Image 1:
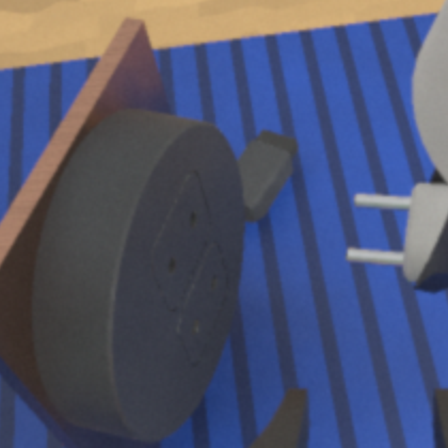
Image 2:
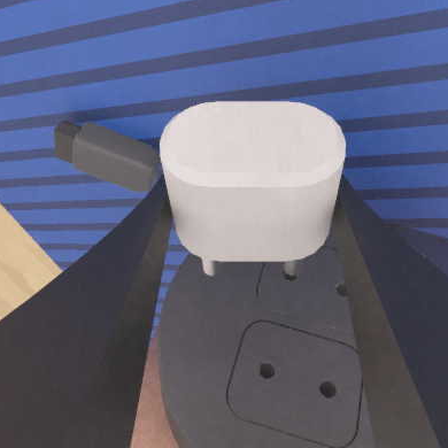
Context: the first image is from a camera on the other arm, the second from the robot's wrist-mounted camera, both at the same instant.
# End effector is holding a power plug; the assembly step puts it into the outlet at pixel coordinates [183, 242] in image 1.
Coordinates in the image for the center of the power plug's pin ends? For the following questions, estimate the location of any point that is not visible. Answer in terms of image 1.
[351, 227]
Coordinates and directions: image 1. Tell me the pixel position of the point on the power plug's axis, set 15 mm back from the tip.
[397, 231]
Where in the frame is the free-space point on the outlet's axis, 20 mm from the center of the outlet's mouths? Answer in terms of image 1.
[243, 254]
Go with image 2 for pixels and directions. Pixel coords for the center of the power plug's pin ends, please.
[252, 268]
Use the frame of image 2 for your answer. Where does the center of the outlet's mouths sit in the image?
[297, 379]
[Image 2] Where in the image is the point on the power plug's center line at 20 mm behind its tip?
[252, 220]
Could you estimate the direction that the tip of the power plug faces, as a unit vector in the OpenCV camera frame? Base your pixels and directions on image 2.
[0.00, 0.64, 0.77]
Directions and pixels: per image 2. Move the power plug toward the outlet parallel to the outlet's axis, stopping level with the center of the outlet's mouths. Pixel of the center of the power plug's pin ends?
[236, 353]
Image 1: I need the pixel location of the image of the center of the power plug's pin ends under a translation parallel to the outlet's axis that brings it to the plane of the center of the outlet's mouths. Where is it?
[206, 199]
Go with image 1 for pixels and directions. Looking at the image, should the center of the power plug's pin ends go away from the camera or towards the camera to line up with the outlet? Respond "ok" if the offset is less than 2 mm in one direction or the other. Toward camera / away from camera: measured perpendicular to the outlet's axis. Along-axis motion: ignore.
Towards
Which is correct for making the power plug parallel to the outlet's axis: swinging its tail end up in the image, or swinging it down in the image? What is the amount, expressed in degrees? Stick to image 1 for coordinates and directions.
6 degrees down
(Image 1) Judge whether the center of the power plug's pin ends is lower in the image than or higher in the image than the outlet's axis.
Higher
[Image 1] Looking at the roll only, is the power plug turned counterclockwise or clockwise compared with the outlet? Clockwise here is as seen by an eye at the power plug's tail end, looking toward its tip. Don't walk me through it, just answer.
Counterclockwise
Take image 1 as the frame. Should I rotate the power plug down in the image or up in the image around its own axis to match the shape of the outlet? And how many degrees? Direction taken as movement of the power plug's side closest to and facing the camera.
15 degrees up
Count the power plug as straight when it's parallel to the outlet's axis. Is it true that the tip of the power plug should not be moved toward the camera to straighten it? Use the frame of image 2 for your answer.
No
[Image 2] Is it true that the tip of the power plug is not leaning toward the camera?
Yes
